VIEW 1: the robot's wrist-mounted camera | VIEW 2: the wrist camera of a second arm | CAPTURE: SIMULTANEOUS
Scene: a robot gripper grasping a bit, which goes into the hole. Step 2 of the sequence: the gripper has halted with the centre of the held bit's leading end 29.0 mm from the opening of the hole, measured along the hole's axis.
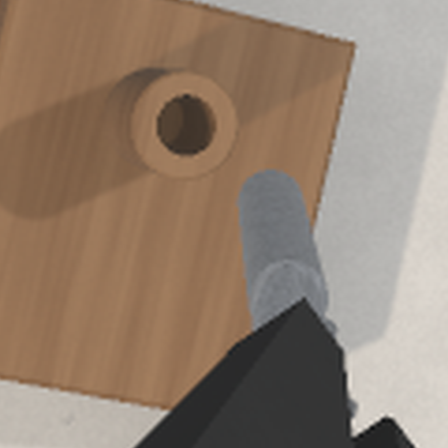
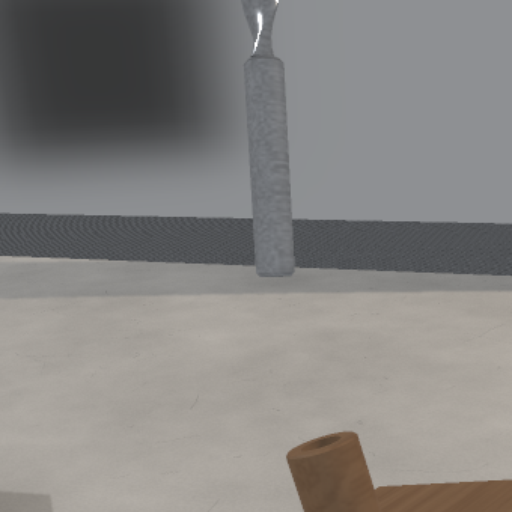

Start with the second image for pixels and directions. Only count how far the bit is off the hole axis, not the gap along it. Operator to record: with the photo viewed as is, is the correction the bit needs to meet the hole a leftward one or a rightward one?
Leftward

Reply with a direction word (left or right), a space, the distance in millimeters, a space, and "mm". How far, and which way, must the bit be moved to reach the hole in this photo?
left 1.3 mm

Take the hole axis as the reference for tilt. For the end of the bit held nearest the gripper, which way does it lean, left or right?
right

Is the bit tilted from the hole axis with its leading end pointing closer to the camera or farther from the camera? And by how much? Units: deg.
1° closer

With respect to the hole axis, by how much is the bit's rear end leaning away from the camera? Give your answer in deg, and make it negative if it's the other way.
1

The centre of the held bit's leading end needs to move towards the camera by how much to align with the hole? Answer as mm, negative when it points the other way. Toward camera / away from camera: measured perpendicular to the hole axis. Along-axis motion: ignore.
6.7

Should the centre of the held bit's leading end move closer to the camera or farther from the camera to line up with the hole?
closer
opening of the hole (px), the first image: (186, 125)
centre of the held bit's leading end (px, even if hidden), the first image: (270, 200)
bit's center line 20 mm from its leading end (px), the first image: (279, 253)
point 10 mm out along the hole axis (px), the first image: (205, 129)
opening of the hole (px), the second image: (321, 443)
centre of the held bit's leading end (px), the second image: (275, 276)
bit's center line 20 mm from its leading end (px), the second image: (268, 154)
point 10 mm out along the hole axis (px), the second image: (303, 387)
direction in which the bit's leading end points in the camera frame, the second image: [0.05, 0.98, 0.18]
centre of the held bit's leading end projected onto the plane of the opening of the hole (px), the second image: (325, 434)
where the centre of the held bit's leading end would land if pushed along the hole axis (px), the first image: (208, 179)

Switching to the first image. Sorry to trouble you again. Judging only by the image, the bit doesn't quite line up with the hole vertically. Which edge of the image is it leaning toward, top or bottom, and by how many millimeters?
Bottom, 6.3 mm

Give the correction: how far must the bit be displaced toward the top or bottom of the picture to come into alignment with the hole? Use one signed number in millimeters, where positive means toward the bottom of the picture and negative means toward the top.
-6.3 mm
